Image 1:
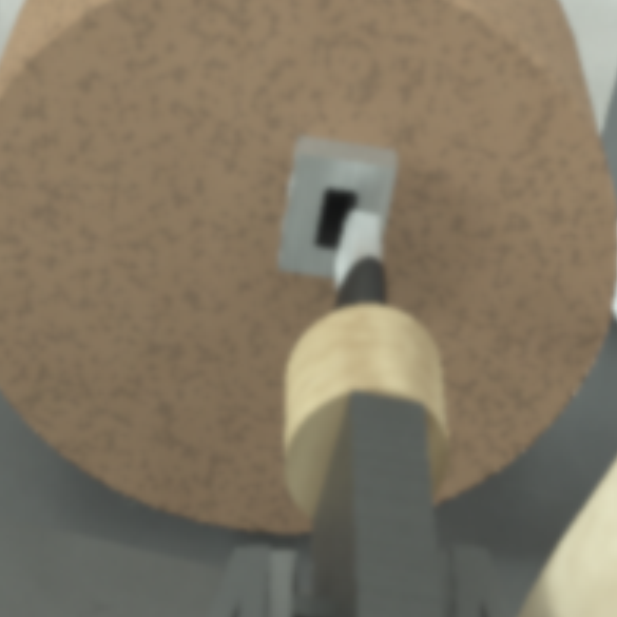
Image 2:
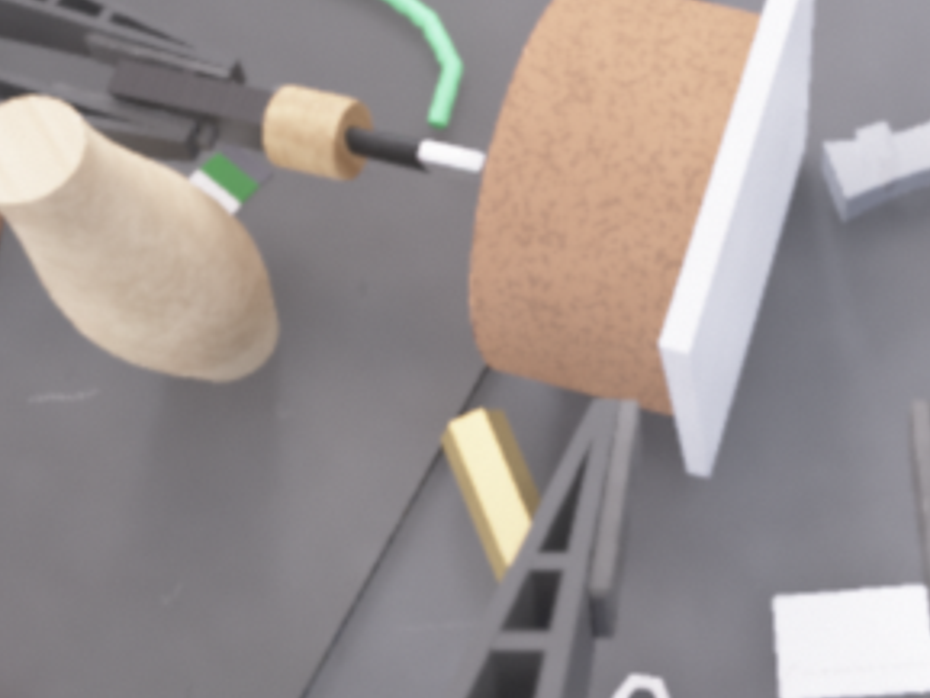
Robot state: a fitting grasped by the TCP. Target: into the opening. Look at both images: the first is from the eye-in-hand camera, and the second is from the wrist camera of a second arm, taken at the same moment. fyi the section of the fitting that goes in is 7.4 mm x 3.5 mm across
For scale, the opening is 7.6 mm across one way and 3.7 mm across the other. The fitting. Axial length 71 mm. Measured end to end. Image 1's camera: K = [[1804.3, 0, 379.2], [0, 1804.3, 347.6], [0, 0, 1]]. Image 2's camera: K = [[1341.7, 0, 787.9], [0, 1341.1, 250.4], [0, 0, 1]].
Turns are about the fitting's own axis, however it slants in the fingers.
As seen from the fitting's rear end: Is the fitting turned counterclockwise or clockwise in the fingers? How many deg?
clockwise, 14 degrees

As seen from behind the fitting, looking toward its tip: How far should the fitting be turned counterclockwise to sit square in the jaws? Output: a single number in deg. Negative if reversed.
14
